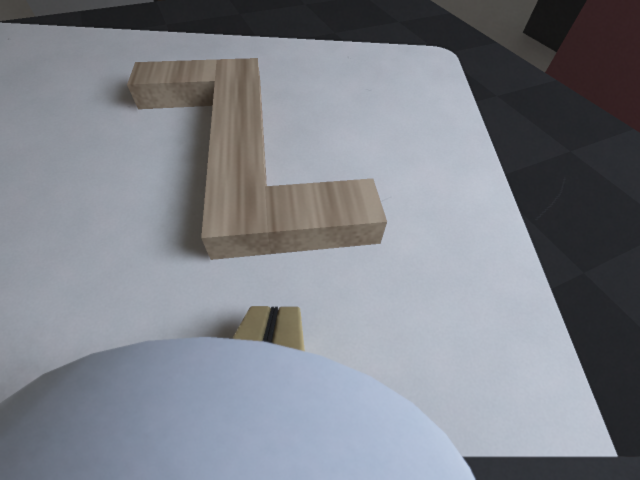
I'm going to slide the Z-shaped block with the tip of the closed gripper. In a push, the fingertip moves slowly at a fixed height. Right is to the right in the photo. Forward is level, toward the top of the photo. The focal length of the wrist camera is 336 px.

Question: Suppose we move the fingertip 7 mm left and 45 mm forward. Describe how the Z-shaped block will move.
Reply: It slides along with almost no turn.

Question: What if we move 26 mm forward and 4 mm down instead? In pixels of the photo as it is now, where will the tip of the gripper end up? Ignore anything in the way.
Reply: (281, 257)

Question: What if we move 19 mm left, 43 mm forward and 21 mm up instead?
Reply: (219, 168)

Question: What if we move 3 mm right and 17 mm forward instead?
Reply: (289, 275)
